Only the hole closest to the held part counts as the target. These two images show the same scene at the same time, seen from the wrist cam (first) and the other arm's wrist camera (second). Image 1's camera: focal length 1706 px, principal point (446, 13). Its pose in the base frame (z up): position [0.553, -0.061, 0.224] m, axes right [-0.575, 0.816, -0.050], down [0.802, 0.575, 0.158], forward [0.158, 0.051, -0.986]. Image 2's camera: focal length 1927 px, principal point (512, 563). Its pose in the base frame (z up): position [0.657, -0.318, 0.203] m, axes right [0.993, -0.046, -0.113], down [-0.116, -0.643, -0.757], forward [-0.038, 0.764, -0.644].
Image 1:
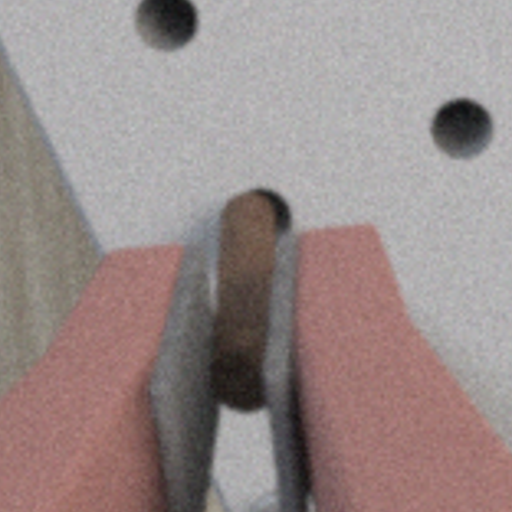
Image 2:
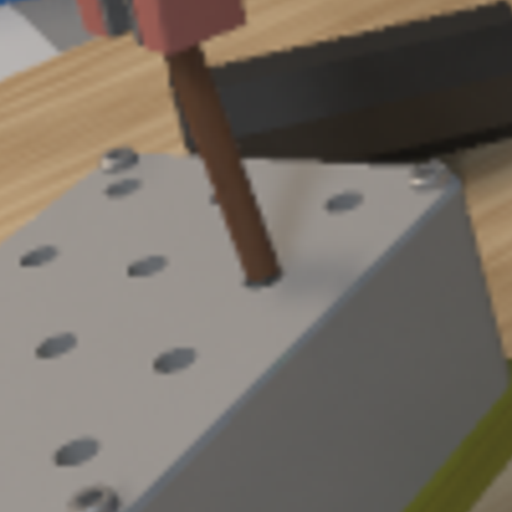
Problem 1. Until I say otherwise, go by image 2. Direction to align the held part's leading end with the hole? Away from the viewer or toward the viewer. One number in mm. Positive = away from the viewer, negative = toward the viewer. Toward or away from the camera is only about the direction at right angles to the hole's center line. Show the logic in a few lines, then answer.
Image 2: tip at (263, 272), hole at (264, 277)
Image 1: tip at (247, 218), hole at (260, 218)
Let g be the gap along the axis, d the offset away from image 2's camera, and s the offset to the right in image 2
s ≈ 0.1 mm
In image 2 it looks 0.7 mm out along the axis: 0.9 g + 0.44 d = 0.7
In image 1 it looks -1.4 mm across the axis (right is positive): 0.99 d - 0.15 s = -1.4
Solving: g = 1.5 mm, d = -1.4 mm
Answer: 1.4

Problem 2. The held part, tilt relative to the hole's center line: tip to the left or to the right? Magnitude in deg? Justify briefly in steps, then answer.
Tip at (263, 272)
30 mm back along its center line: (197, 93)
If it were straight, that would be at (204, 95)
The difference has a component of 6.0 px to the left
At about 6.81 px/mm, that's 6.0 / 6.81 = 0.9 mm
Its tail end leans asin(0.9 / 30) = 2° that way, so its tip points to the right
Answer: right, 2 degrees

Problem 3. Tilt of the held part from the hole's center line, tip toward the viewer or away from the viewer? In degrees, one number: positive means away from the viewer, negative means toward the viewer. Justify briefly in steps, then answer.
If it were straight, the held part would be seen about 64° from end-on
It's seen about 67° from end-on
Its tail end leans 67 - 64 = 3° away from the viewer, so its tip points toward the viewer
Answer: -3
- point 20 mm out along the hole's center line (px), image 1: (248, 266)
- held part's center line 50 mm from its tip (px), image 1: (247, 362)
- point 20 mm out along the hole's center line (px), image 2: (226, 162)
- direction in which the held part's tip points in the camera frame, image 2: [0.25, 0.80, 0.55]
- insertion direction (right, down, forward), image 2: [0.21, 0.78, 0.59]
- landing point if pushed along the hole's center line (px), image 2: (266, 280)
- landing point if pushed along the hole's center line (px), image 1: (247, 214)
